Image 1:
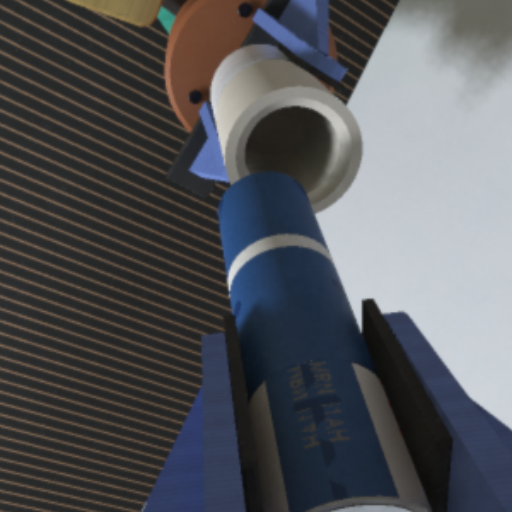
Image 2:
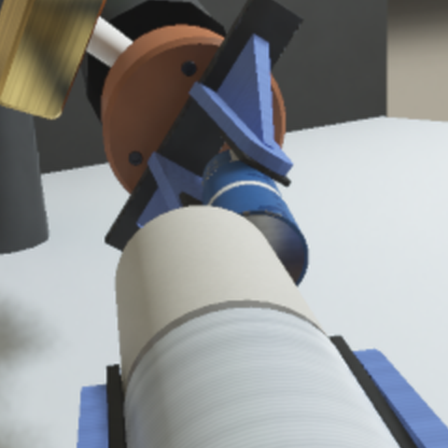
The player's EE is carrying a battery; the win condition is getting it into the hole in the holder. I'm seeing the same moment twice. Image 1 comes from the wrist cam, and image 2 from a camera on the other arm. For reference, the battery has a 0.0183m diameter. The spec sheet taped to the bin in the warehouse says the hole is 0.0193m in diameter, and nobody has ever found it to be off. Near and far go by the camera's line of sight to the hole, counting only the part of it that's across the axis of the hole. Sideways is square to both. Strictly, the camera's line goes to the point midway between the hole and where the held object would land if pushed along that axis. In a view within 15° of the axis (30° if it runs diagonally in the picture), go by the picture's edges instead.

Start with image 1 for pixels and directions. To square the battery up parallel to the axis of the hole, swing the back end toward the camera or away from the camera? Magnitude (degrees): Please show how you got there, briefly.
If it were straight, the battery would be seen about 25° from end-on
It's seen about 35° from end-on
Its back end leans 35 - 25 = 10° away from the camera, so its tip points toward the camera
=> 10 degrees toward
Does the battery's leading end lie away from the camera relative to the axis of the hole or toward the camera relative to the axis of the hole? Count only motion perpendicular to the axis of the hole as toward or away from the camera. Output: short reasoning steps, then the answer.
Image 1: tip at (263, 210), hole at (293, 156)
Image 2: tip at (256, 259), hole at (195, 281)
Let g be the gap along the axis, d the offset away from image 1's camera, and s the offset to the right in image 1
s ≈ -9.8 mm
In image 1 it looks 6.3 mm out along the axis: 0.36 g + 0.93 d + 0.11 s = 6.3
In image 2 it looks 0.4 mm out along the axis: 0.48 g - 0.81 d - 0.35 s = 0.4
Solving: g = 4.3 mm, d = 6.3 mm
=> Away
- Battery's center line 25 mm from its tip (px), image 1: (285, 294)
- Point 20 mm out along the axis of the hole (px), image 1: (315, 193)
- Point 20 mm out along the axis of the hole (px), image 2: (180, 236)
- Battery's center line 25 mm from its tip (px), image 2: (246, 221)
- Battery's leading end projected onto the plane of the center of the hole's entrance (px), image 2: (262, 270)
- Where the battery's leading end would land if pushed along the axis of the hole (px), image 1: (260, 201)
